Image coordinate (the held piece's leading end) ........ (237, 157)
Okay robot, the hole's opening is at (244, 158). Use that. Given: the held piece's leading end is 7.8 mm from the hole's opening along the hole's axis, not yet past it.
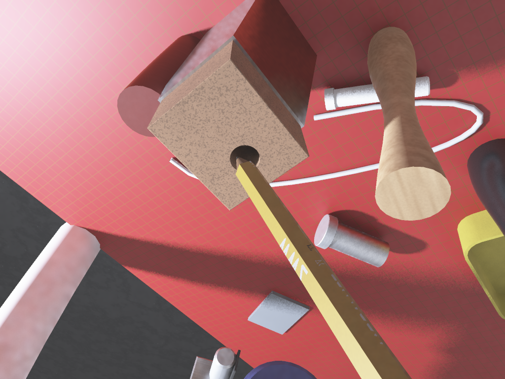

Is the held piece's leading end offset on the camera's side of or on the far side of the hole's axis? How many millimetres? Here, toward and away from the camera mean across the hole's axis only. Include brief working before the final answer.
Leading end at (237, 157), hole at (244, 158)
Gap along the axis ≈ 7.8 mm
Pushed straight in, it lands at (237, 149)
Its miss has a component of 9.5 px towards the camera
Scale that way ≈ 2.04 px/mm
Offset = 9.5 / 2.04 = 4.7 mm
Final answer: 4.7 mm to the camera's side
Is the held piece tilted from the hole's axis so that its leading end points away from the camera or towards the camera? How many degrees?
1° away
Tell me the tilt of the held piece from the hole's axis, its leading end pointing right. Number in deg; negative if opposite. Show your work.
Leading end at (237, 157)
50 mm back along its center line: (281, 223)
If it were straight, that would be at (234, 228)
The difference has a component of 47.4 px right
At about 3.14 px/mm, that's 47.4 / 3.14 = 15.1 mm
Its back end leans asin(15.1 / 50) = 18° that way, so its leading end points left
Final answer: -18
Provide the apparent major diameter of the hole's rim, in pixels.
30
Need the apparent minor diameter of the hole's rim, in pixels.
27
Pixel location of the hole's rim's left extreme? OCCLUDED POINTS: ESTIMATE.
(229, 158)
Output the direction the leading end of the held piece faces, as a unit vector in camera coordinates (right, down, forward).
[-0.32, -0.49, 0.81]
